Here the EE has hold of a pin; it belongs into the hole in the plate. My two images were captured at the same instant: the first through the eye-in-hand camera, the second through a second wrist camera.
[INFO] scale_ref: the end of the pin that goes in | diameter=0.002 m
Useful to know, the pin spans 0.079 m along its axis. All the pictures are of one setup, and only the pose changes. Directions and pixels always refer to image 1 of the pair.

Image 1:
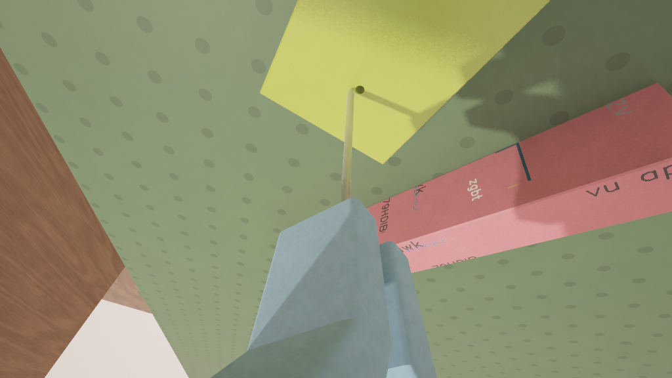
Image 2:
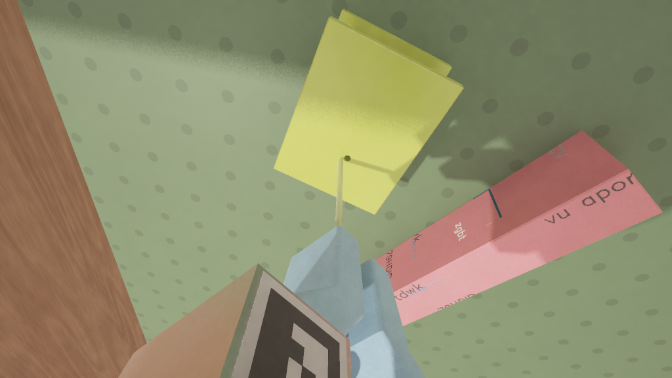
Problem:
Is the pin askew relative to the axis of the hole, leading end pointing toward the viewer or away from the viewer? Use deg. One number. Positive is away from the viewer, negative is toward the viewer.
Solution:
-4.1
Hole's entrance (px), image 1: [360, 89]
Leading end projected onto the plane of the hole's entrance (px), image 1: [351, 87]
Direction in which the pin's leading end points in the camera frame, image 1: [0.06, -0.80, 0.60]
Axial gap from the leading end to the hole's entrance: 0.02 cm

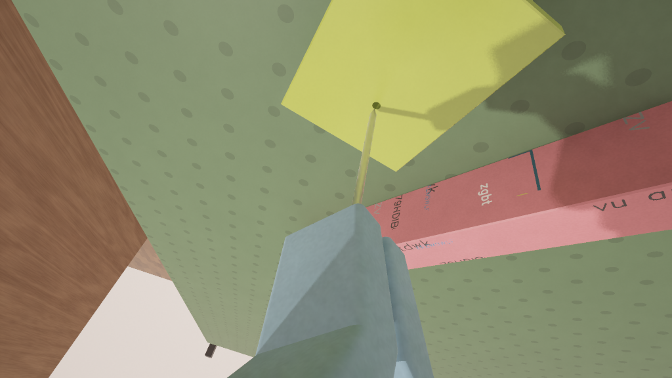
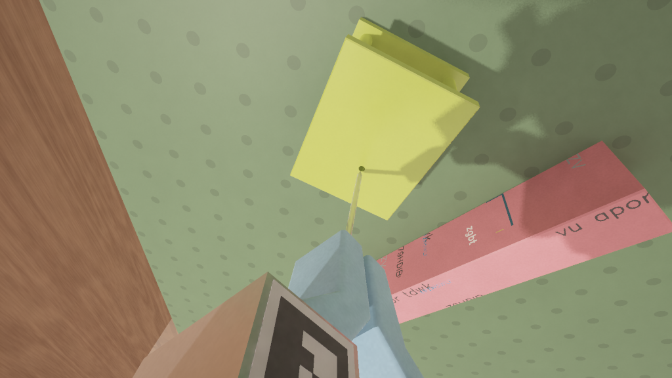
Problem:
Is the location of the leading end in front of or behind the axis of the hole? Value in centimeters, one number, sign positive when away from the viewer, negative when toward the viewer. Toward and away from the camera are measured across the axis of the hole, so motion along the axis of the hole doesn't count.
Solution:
0.09
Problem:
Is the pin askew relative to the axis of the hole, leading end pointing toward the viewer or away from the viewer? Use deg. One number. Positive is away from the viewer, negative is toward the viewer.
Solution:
4.8
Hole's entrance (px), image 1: [376, 105]
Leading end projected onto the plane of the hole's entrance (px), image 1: [374, 107]
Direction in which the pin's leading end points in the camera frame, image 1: [0.19, -0.72, 0.67]
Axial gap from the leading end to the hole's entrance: 0.08 cm

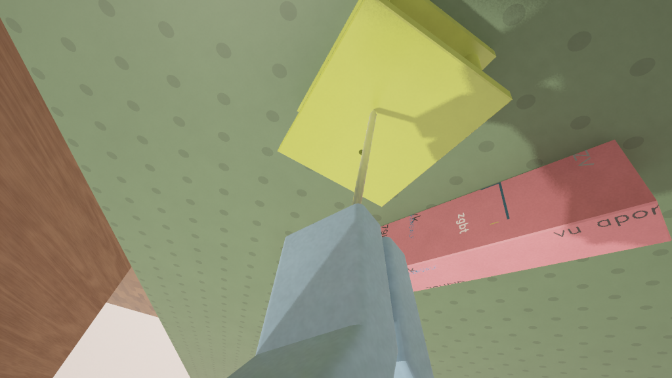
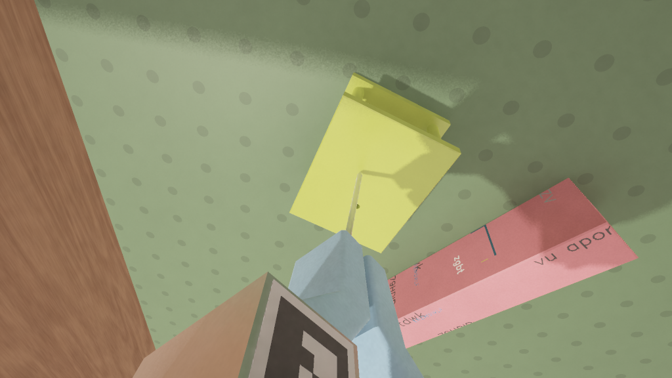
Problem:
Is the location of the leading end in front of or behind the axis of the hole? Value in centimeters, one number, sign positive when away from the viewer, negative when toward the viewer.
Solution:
-1.77
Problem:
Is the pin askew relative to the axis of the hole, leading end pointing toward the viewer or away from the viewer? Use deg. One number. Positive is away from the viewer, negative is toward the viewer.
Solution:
0.0
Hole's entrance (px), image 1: [362, 152]
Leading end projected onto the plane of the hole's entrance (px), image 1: [374, 109]
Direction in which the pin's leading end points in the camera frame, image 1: [0.19, -0.72, 0.67]
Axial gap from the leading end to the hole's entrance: 0.02 cm

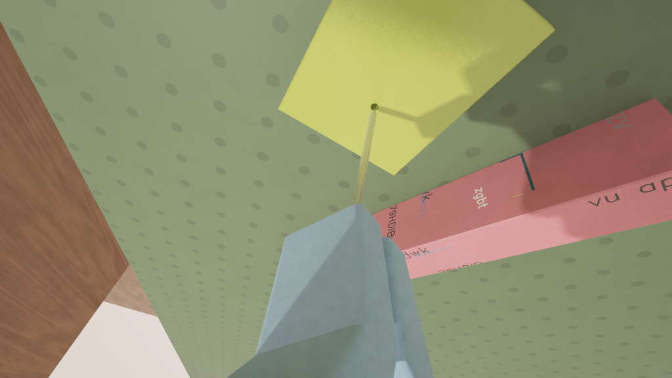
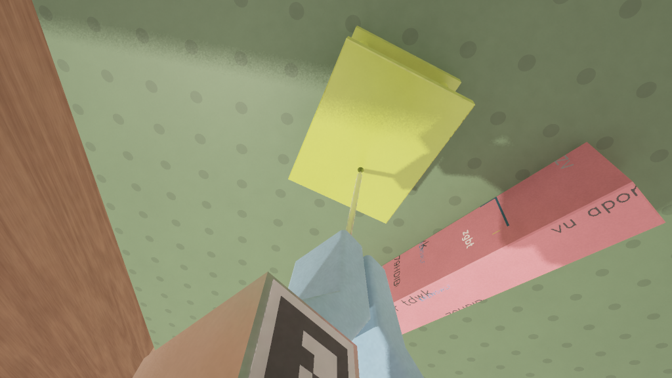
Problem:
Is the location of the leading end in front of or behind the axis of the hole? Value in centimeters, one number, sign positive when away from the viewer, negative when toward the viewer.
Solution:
0.00
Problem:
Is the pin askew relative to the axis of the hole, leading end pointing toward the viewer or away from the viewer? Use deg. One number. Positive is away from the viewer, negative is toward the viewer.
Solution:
0.0
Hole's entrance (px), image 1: [374, 107]
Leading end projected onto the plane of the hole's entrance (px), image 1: [374, 107]
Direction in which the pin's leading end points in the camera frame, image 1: [0.19, -0.72, 0.67]
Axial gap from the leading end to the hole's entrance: 0.13 cm

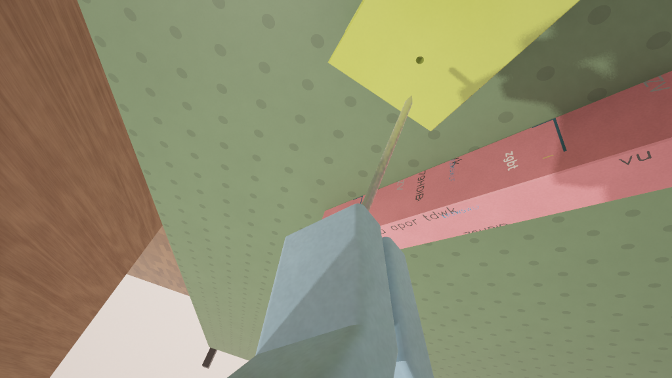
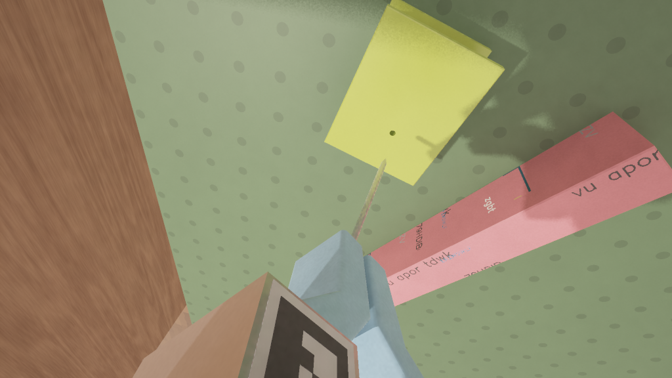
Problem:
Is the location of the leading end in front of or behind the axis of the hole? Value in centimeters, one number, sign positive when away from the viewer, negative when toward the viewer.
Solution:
-0.09
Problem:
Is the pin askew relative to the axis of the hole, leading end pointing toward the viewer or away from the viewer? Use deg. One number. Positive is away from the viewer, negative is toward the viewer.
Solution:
-5.1
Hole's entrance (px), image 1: [419, 60]
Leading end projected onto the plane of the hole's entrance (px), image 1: [418, 57]
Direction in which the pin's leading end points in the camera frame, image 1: [0.38, -0.76, 0.52]
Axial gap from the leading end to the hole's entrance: 2.29 cm
